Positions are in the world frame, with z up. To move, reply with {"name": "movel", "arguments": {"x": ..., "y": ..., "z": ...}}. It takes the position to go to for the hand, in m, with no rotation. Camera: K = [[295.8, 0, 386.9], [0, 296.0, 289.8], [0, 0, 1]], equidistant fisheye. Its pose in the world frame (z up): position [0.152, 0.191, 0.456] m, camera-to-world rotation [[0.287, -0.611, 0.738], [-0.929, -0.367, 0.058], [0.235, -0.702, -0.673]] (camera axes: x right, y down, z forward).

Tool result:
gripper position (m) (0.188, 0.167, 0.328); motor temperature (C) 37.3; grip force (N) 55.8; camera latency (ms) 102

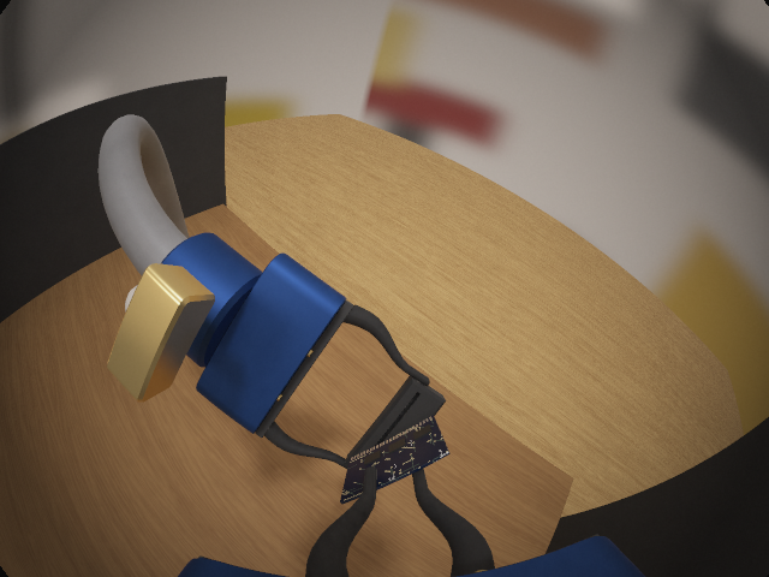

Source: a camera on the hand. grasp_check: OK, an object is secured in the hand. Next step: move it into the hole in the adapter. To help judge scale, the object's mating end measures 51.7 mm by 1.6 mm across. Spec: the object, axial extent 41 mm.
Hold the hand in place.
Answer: {"name": "movel", "arguments": {"x": 0.188, "y": 0.167, "z": 0.328}}

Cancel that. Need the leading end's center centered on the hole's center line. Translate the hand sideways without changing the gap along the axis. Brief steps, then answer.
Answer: Now at (0.188, 0.167, 0.328)
Move by (-0.002, -0.002, -0.002)
x: 0.188 - 0.002 = 0.186
y: 0.167 - 0.002 = 0.165
z: 0.328 - 0.002 = 0.326
Answer: {"name": "movel", "arguments": {"x": 0.186, "y": 0.165, "z": 0.326}}

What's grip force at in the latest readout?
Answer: 55.8 N
